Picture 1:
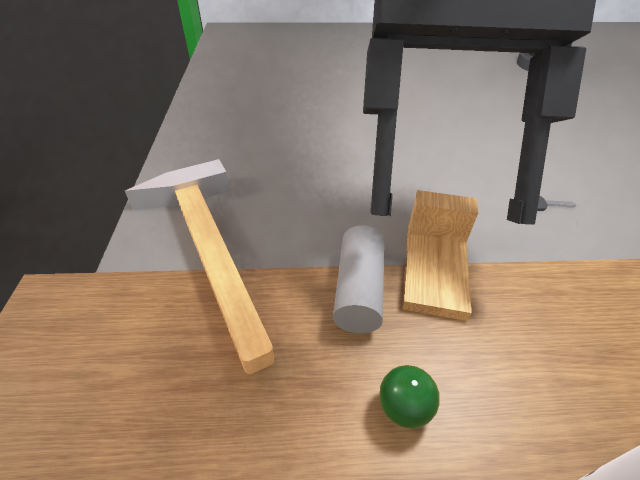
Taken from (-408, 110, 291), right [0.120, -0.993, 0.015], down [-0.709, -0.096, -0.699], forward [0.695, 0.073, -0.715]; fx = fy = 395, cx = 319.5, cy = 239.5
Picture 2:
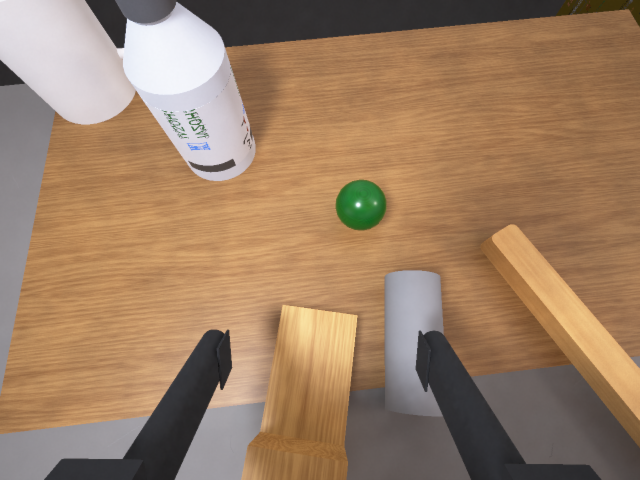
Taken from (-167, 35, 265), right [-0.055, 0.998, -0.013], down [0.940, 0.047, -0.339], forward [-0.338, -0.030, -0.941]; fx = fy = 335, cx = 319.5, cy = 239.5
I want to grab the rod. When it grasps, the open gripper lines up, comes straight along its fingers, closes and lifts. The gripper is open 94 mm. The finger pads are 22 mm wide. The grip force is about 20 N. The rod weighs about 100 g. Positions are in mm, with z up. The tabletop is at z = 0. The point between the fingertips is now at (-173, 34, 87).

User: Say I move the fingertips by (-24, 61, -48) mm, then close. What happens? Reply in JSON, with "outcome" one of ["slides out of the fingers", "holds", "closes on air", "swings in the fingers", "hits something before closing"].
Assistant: {"outcome": "slides out of the fingers"}
